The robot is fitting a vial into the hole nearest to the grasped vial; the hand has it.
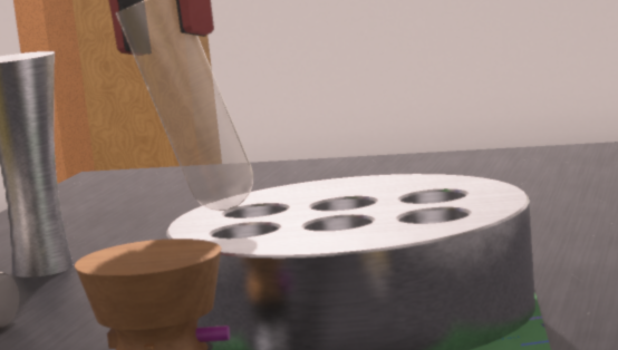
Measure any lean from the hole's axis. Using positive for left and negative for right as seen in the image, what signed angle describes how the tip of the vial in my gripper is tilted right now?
-16.1°
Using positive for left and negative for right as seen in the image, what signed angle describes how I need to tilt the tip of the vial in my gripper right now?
16.1°
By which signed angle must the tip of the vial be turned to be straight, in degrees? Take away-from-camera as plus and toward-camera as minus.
+1.6°
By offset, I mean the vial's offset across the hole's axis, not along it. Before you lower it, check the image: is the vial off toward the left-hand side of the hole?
Yes
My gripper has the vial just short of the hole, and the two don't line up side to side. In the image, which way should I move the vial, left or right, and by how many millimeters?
Right, 3.9 mm
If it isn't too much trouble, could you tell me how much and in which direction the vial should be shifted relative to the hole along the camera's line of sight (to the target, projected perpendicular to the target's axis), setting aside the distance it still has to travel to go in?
5.3 mm away from the camera
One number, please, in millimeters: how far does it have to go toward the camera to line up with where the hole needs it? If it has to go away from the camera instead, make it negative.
-5.3 mm
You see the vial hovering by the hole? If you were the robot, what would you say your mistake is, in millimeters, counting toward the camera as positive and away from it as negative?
+5.3 mm
